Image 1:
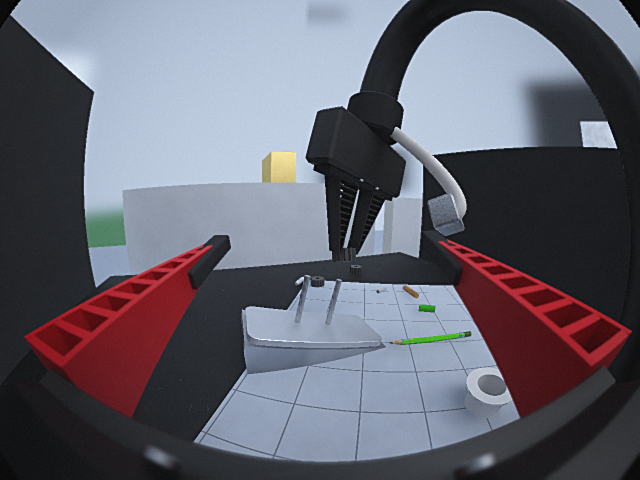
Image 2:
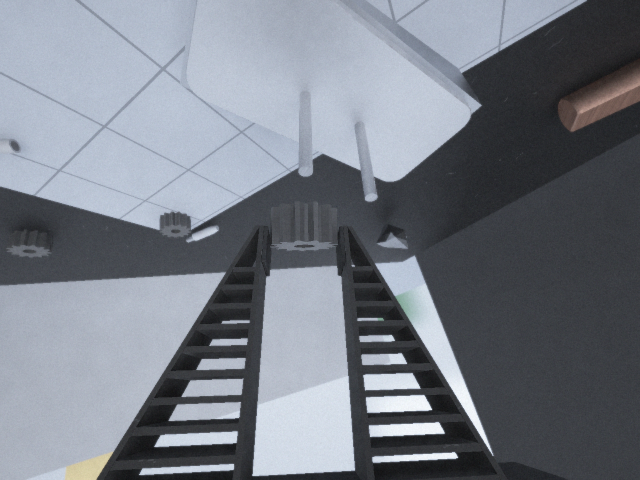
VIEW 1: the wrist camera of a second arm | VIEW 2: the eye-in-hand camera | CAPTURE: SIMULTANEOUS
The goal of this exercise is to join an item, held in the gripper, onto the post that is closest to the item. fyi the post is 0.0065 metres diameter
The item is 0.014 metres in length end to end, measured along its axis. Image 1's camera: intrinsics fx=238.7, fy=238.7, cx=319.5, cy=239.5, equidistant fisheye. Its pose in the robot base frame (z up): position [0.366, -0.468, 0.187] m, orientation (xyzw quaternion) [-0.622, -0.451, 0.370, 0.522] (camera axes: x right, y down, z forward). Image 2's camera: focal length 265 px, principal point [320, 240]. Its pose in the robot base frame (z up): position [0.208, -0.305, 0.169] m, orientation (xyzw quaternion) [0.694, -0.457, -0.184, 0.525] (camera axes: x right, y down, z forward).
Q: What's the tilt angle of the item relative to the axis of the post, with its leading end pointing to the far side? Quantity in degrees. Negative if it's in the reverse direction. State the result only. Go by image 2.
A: -20.2
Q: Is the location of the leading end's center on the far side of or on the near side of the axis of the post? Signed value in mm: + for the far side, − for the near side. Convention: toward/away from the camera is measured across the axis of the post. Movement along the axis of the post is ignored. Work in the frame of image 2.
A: 0.1
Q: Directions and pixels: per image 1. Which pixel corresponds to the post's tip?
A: [339, 279]
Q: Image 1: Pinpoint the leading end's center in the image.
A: [344, 261]
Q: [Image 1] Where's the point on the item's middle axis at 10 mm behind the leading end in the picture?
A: [343, 252]
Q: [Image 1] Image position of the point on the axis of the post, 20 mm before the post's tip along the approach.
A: [343, 263]
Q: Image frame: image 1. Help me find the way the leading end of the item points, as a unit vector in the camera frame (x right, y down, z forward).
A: [0.04, 0.99, -0.12]
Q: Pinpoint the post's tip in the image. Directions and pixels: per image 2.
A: [305, 171]
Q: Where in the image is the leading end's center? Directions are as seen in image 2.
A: [304, 211]
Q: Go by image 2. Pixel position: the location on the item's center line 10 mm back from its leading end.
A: [304, 235]
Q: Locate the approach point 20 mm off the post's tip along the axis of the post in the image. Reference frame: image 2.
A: [305, 207]
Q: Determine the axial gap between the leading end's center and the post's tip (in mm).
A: 22.0
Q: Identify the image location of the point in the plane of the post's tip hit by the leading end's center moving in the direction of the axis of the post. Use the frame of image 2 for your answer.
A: [303, 171]
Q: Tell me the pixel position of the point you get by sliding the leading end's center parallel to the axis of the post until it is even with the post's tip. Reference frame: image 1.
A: [339, 279]
